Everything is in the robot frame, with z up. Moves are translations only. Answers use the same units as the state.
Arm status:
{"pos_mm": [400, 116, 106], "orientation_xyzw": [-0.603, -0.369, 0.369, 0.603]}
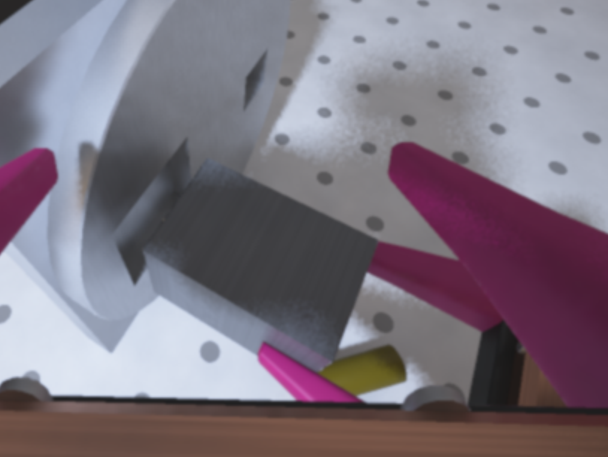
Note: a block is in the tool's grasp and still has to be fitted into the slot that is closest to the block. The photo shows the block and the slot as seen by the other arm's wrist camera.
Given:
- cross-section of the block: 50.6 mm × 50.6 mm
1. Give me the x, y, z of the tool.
[400, 116, 106]
